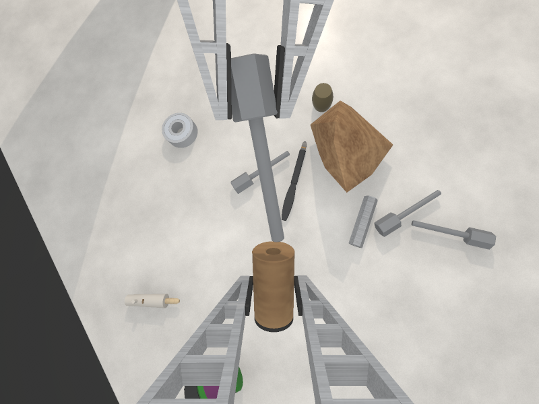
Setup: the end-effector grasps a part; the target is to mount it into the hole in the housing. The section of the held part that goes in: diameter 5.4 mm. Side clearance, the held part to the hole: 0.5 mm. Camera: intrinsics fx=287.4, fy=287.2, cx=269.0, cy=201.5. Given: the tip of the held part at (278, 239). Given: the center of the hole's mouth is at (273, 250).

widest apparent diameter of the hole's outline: 15 px
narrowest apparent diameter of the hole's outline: 7 px
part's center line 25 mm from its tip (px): (267, 181)
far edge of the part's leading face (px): (278, 237)
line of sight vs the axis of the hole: 61°
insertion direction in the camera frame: [0.01, 0.94, 0.33]
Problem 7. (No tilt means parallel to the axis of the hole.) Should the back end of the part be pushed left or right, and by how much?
Right, 10°
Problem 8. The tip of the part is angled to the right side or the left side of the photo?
It is angled to the right side.
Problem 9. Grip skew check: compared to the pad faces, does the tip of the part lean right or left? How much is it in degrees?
9° right
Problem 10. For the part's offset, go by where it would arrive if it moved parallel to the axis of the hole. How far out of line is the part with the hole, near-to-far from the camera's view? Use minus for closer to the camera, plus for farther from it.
-4.2 mm
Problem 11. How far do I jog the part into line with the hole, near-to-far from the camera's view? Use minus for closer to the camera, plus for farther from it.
+4.2 mm
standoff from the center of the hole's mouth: 7.3 mm
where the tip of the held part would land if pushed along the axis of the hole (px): (278, 255)
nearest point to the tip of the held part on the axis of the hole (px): (273, 235)
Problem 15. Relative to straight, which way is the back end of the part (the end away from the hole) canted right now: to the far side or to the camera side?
Far side
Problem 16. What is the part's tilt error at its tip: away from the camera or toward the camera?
The tip is off by 2° toward the camera.
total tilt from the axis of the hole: 10°
